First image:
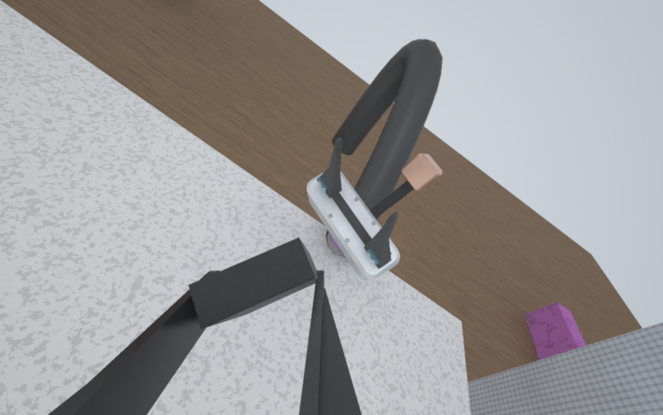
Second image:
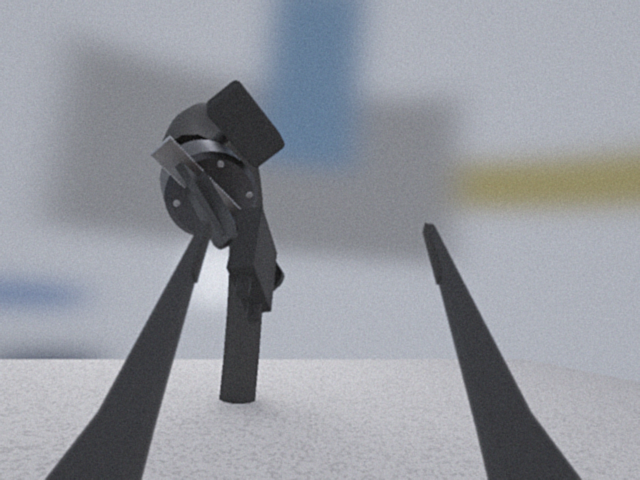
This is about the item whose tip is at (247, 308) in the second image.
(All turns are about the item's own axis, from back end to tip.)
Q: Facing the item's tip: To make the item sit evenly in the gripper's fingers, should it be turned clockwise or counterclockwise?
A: counterclockwise
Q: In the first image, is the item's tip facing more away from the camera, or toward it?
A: away
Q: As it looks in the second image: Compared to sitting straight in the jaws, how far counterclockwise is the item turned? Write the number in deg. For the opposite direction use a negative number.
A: -24
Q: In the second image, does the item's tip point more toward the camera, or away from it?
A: toward
